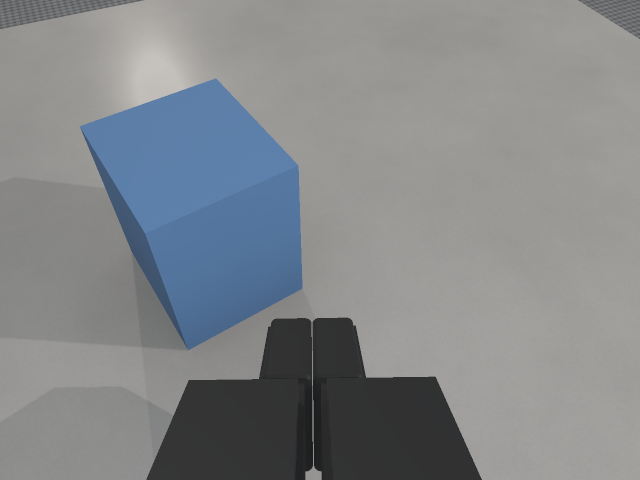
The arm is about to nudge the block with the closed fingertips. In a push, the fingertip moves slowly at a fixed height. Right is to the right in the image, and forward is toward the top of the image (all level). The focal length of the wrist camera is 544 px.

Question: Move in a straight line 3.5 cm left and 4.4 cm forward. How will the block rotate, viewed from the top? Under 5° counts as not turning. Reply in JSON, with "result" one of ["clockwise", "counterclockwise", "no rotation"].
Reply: {"result": "clockwise"}

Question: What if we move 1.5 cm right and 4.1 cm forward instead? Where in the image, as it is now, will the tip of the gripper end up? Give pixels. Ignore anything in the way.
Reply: (367, 226)

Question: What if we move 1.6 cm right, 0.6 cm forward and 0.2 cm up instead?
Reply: (377, 333)
